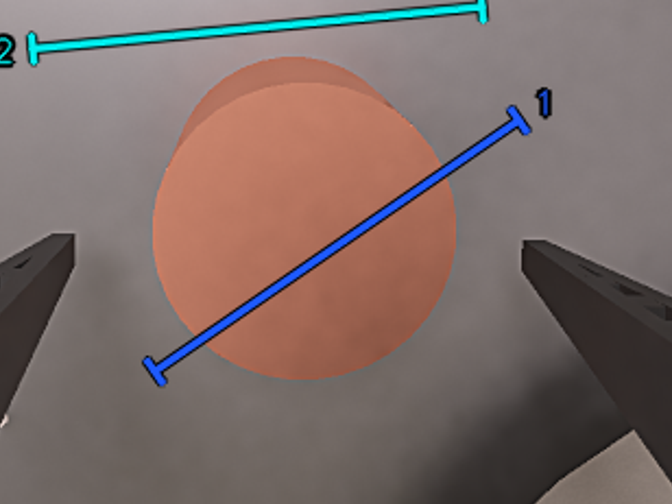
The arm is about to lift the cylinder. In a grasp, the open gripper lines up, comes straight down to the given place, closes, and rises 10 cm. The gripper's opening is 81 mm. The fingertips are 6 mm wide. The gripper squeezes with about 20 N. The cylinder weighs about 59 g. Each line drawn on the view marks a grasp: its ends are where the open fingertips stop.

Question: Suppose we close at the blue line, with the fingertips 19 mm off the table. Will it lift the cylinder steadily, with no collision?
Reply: Yes
